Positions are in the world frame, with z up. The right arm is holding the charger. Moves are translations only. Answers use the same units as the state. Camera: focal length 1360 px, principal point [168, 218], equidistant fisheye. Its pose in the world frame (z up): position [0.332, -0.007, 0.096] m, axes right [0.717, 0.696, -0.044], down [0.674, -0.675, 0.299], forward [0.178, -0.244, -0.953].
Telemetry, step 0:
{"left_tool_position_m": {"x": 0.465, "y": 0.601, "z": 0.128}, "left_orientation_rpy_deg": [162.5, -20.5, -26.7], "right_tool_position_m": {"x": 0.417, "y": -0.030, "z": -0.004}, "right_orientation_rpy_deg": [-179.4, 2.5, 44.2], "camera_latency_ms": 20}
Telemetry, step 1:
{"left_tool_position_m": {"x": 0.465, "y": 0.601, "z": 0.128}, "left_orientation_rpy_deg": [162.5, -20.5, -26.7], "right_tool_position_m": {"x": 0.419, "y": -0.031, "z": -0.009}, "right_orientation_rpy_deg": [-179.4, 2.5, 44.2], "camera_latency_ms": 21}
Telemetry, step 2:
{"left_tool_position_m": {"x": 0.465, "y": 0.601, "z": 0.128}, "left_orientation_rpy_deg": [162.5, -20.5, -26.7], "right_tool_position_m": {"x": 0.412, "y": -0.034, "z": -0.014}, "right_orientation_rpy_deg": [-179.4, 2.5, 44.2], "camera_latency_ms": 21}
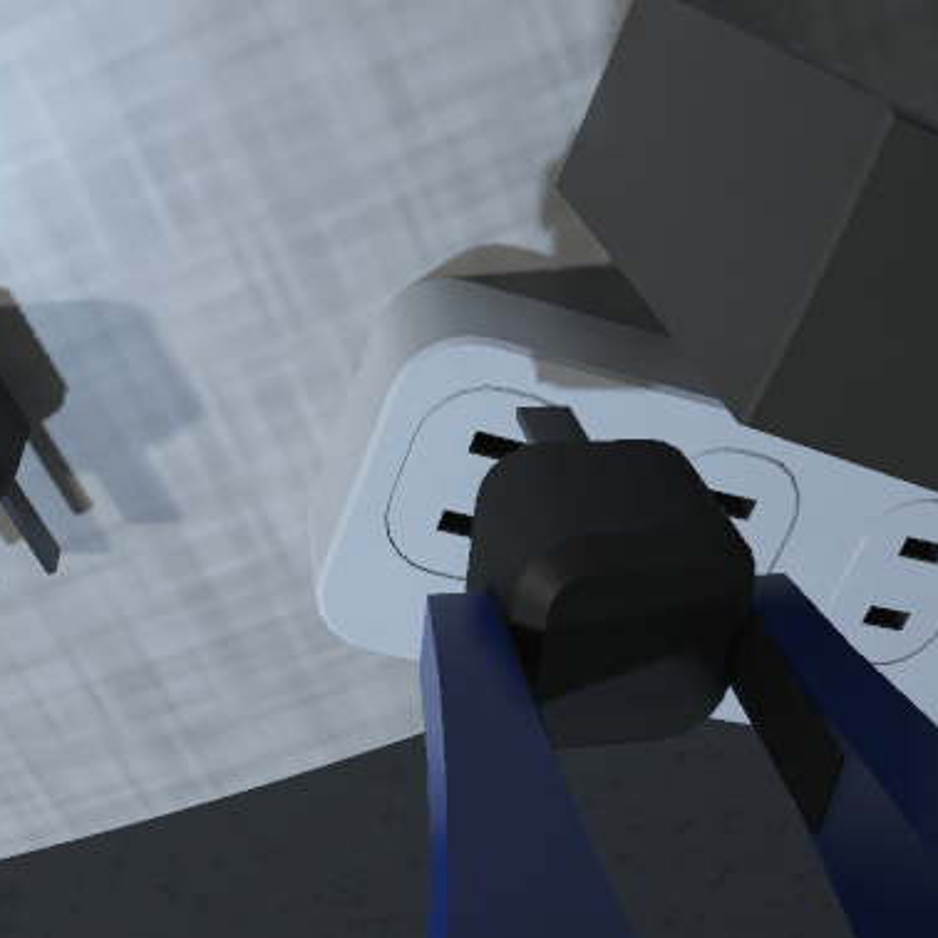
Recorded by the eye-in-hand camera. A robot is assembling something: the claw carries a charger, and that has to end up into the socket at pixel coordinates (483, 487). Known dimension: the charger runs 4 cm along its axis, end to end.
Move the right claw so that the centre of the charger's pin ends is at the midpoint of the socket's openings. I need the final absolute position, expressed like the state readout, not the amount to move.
{"x": 0.424, "y": -0.047, "z": -0.039}
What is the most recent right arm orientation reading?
[-179.4, 2.5, 44.2]
